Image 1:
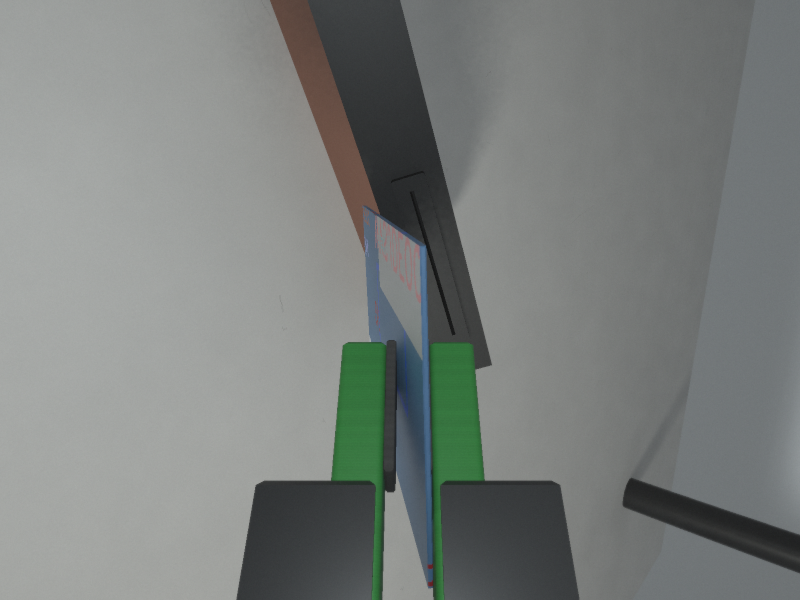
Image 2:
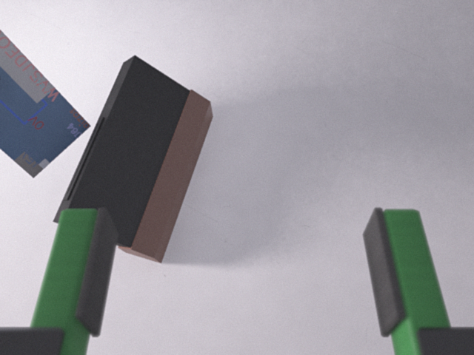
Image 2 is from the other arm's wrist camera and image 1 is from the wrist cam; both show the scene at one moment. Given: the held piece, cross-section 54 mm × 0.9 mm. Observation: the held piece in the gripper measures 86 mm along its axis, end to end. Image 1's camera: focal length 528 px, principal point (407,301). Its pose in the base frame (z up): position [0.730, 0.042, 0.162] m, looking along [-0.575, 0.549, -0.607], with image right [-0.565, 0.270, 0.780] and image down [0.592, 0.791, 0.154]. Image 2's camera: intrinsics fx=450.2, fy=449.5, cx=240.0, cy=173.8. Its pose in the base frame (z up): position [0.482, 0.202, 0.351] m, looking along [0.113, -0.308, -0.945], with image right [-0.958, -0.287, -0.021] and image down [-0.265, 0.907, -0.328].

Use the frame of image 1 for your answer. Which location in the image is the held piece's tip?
(368,296)
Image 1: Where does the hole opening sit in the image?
(434,269)
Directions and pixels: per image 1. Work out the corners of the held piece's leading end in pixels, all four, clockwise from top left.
(362,210), (365,210), (374,376), (371,376)
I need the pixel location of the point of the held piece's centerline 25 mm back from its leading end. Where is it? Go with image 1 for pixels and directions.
(378,318)
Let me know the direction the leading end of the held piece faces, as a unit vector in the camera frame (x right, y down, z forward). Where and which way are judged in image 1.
[-0.17, -0.24, 0.96]
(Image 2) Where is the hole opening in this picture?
(83,157)
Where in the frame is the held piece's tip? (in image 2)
(62,151)
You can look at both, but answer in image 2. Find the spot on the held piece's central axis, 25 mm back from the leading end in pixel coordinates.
(36,126)
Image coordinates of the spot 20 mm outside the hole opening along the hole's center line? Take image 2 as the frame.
(55,144)
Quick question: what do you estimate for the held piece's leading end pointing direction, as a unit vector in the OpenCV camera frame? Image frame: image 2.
[0.50, 0.67, 0.55]
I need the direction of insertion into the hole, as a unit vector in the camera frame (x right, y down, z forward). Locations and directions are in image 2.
[0.74, 0.41, 0.54]
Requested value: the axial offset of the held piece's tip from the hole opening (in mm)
9.0 mm
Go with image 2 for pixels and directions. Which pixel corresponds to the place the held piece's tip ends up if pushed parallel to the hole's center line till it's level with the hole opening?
(74,157)
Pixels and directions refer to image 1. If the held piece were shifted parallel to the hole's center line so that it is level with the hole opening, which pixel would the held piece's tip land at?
(367,281)
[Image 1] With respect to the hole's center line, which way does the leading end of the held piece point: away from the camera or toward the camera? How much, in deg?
away, 19°
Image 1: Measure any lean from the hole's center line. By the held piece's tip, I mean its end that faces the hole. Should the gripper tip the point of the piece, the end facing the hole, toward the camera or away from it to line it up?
Toward the camera
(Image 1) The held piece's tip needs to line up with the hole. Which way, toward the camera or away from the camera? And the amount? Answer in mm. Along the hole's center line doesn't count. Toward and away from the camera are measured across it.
toward, 0.5 mm
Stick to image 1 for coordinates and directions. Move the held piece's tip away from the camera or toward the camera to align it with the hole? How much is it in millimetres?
toward, 0.5 mm
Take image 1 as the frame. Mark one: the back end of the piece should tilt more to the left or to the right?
left
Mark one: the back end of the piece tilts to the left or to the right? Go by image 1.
right
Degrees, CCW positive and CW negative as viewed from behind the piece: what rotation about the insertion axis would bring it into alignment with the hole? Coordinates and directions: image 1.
17°
